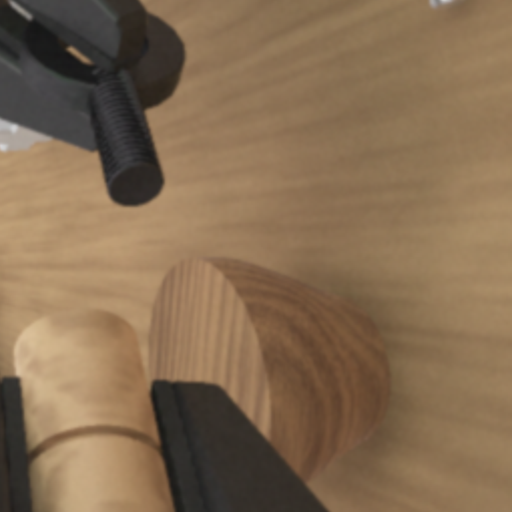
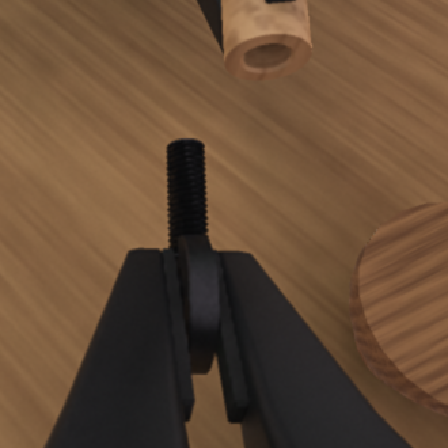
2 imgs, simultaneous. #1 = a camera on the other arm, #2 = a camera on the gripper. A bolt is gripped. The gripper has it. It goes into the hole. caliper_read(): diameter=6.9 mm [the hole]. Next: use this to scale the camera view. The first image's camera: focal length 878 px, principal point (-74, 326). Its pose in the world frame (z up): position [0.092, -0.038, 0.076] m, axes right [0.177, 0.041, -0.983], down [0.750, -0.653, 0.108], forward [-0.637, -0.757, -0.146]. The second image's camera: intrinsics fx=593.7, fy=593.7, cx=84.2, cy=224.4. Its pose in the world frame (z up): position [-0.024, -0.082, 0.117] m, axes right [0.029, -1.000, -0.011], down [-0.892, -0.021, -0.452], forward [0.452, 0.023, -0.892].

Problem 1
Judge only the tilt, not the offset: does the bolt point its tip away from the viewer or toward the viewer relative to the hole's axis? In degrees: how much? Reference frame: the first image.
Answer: 0 degrees

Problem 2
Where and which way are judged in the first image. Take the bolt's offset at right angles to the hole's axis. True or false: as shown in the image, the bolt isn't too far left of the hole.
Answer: True

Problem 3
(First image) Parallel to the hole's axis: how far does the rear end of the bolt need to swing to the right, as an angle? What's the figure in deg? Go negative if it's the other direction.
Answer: 1

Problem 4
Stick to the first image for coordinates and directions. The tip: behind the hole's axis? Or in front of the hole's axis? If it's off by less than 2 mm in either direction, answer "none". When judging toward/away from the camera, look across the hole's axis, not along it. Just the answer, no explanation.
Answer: in front

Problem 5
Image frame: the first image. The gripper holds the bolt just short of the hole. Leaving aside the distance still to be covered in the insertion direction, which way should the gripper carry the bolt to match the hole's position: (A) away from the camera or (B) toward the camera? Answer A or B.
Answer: A
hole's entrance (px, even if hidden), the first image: (75, 349)
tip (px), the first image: (136, 186)
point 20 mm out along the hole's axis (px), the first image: (55, 217)
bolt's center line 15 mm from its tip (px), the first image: (113, 100)
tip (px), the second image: (185, 145)
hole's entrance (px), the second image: (267, 58)
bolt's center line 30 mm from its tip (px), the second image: (191, 343)
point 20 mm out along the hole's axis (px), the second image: (276, 183)
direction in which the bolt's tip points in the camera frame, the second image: [0.02, -0.95, 0.30]
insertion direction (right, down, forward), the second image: [0.03, -0.96, 0.29]
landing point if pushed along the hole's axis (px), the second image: (183, 77)
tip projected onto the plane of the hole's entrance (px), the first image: (156, 270)
